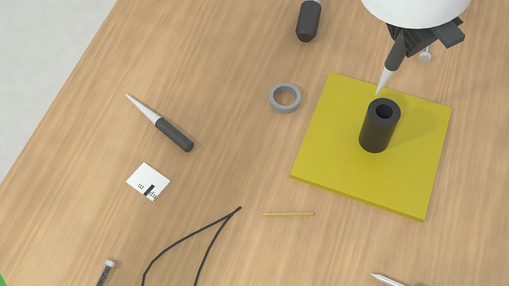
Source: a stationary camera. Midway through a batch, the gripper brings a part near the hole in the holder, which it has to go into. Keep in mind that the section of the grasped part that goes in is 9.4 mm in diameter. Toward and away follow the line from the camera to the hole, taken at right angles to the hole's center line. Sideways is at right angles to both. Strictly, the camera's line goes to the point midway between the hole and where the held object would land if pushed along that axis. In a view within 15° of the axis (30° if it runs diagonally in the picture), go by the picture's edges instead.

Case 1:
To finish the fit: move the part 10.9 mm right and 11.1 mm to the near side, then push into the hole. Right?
Not yet. Tilt the part's tail end 5° left and 5° to the far side, pivoting on its tip. Then make that move, and slide it straight in.

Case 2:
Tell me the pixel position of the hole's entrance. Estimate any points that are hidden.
(384, 111)

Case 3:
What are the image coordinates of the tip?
(376, 94)

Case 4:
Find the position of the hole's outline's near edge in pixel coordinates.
(381, 118)

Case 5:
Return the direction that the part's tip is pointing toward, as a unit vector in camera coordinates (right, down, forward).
[-0.04, 0.39, 0.92]

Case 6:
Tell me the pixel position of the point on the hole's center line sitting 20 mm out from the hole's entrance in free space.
(389, 98)

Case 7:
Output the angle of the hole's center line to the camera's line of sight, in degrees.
35

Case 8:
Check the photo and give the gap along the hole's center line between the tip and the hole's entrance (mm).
4.7

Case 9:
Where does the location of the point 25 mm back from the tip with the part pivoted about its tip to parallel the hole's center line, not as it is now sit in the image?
(382, 76)

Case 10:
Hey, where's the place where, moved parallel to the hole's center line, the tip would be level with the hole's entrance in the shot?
(375, 97)
